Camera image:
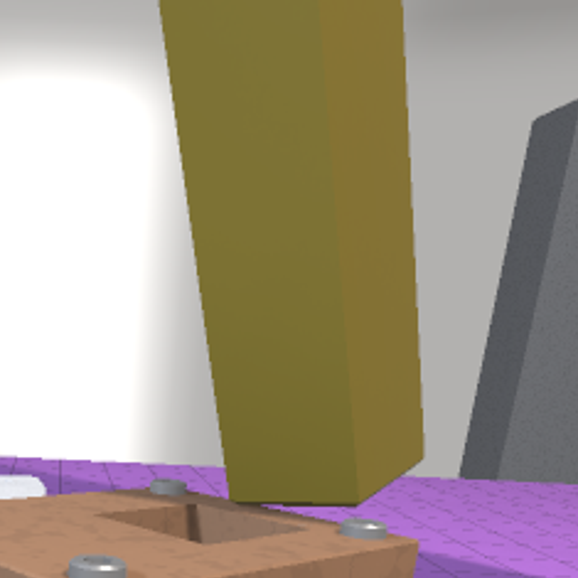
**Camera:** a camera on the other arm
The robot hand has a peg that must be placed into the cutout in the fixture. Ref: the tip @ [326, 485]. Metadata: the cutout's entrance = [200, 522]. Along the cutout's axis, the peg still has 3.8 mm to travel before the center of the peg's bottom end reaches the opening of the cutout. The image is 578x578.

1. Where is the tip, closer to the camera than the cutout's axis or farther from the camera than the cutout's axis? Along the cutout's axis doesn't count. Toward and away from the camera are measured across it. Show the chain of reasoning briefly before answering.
Tip at [326, 485], cutout at [200, 522]
Gap along the axis ≈ 3.8 mm
Pushed straight in, it lands at [323, 509]
Its miss has a component of 23.1 px farther from the camera
Scale that way ≈ 1.14 px/mm
Offset = 23.1 / 1.14 = 20.3 mm
Answer: farther
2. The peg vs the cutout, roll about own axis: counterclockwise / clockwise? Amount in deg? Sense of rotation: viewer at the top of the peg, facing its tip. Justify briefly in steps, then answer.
Across its tip, its midline runs from [272, 485] to [387, 485]
Matched to the cutout, that would run from [276, 483] to [382, 488]
So it's rolled about 8° counterclockwise
Answer: 8° counterclockwise
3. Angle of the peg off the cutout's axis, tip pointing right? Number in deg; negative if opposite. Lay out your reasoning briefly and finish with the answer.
Tip at [326, 485]
50 mm back along its center line: [292, 127]
If it were straight, that would be at [384, 122]
The difference has a component of 91.9 px left
At about 7.61 px/mm, that's 91.9 / 7.61 = 12.1 mm
Its top leans asin(12.1 / 50) = 14° that way, so its tip points right
Answer: +14
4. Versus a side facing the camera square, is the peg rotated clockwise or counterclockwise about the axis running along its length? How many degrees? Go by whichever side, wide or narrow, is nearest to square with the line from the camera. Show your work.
Across its tip, its midline runs from [272, 485] to [387, 485]
Square to the camera, that would run from [263, 495] to [393, 475]
So it's rolled about 30° clockwise
Answer: 30° clockwise
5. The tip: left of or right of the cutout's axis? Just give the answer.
right
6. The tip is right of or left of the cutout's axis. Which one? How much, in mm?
17.6 mm right
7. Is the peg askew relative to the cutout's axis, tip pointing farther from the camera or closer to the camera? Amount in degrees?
8° farther
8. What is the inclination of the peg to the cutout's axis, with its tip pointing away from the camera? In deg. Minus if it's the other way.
+8
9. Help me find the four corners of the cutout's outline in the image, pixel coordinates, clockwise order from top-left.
[92, 514], [196, 503], [312, 529], [205, 545]
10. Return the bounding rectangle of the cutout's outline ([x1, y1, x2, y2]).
[92, 503, 312, 545]
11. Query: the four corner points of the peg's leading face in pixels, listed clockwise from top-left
[239, 505], [302, 467], [415, 465], [356, 507]
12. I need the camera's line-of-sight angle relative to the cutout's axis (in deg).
80
